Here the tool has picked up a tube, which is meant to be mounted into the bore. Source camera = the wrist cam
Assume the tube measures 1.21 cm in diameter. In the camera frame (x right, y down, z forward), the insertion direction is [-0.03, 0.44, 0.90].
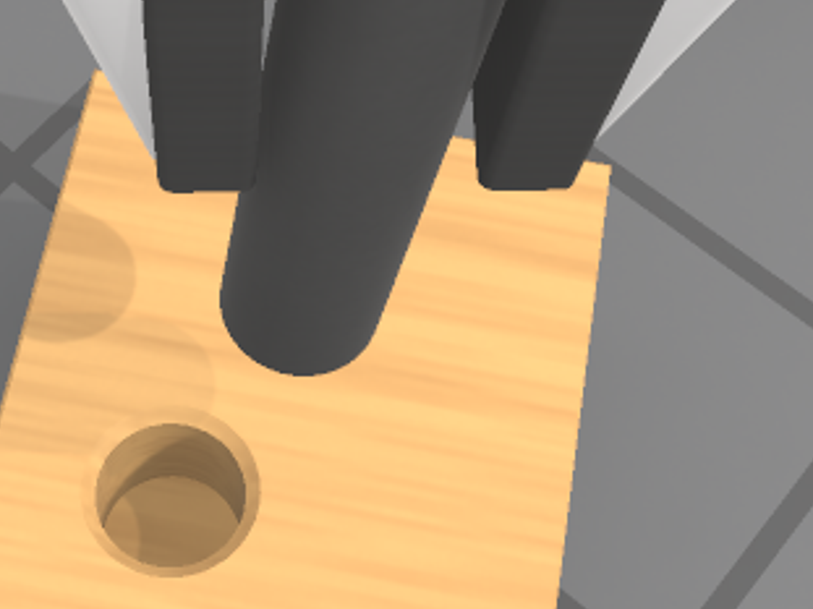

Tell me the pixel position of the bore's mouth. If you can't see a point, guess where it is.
x=170, y=489

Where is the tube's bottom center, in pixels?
x=300, y=301

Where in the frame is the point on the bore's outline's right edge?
x=246, y=494

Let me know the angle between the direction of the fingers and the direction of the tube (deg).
8.6

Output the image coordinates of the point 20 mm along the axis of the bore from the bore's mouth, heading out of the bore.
x=168, y=399

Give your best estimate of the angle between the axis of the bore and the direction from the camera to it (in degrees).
18.7

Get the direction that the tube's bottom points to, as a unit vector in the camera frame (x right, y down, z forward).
[-0.09, 0.44, 0.89]

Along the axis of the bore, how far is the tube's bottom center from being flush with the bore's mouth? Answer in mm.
18.1 mm

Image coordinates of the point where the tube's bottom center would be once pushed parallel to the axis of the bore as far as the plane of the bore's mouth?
x=287, y=391

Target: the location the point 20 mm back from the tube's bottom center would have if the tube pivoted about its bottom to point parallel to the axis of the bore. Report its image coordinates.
x=317, y=172

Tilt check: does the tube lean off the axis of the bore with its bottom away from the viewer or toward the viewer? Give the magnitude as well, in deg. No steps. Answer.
0.4° toward

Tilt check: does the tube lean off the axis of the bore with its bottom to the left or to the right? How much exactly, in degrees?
3.6° left

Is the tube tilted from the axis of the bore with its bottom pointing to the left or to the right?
Left

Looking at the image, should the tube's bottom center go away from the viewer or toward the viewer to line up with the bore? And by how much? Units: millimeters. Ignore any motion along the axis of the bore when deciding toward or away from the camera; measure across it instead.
9.3 mm toward

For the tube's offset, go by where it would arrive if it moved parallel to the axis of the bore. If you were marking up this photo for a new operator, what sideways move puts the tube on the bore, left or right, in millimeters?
Left, 9.1 mm

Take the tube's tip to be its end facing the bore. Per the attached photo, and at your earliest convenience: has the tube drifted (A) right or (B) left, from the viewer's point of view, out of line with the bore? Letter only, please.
A

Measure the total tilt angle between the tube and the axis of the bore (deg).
3.6
